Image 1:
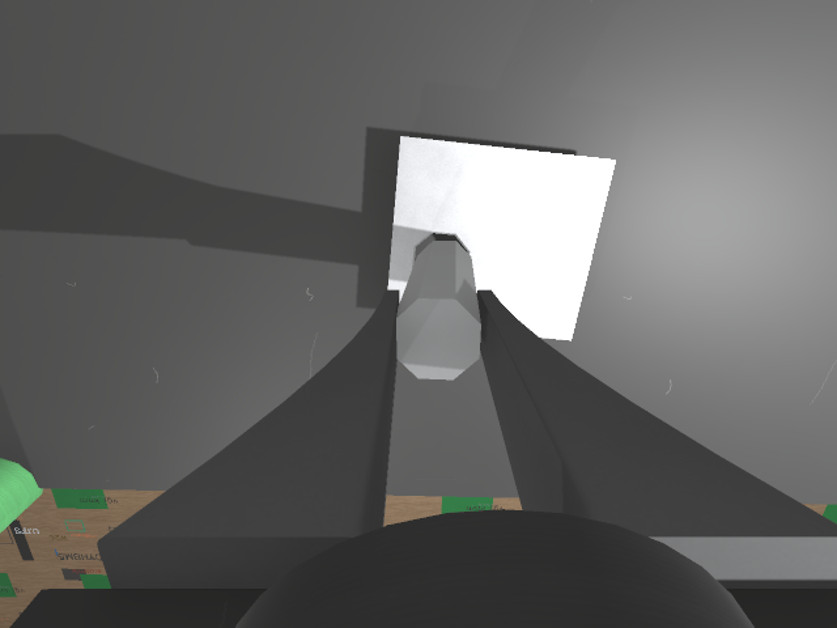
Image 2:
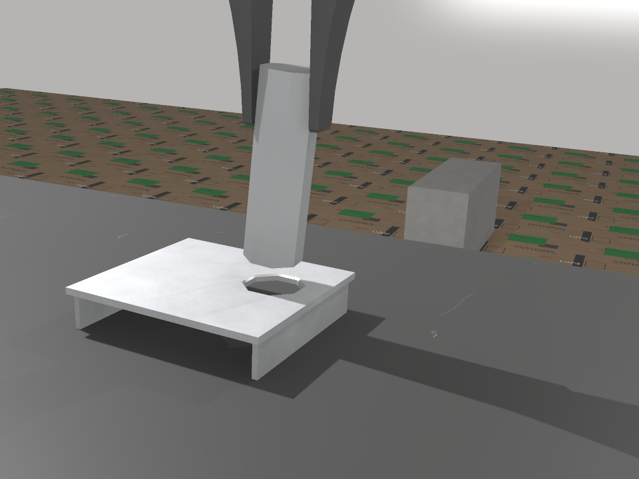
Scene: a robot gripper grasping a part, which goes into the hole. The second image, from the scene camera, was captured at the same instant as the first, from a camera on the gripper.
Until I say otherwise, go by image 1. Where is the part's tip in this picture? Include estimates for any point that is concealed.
(444, 267)
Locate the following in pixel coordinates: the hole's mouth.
(440, 260)
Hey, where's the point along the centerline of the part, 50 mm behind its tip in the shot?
(440, 296)
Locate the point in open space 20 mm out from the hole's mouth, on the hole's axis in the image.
(442, 269)
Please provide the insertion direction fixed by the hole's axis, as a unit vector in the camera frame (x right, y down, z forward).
[0.00, -0.35, 0.94]
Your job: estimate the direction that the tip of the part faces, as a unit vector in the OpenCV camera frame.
[0.08, -0.33, 0.94]
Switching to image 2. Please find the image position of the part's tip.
(272, 257)
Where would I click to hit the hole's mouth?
(273, 283)
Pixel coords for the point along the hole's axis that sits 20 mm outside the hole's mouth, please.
(274, 247)
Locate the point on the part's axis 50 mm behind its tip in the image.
(282, 163)
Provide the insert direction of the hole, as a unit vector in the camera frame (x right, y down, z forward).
[-0.05, 0.96, 0.29]
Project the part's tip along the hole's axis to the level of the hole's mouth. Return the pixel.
(272, 283)
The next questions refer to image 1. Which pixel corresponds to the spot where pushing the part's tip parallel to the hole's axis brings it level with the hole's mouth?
(442, 260)
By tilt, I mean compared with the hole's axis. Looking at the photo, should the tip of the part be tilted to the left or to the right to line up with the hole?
To the left.
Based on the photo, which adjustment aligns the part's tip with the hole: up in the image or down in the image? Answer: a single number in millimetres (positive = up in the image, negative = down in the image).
0.2
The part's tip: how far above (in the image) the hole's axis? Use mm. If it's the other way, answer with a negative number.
-0.2
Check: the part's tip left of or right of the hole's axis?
Right
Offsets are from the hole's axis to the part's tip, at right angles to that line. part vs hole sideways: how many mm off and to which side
1.0 mm, right
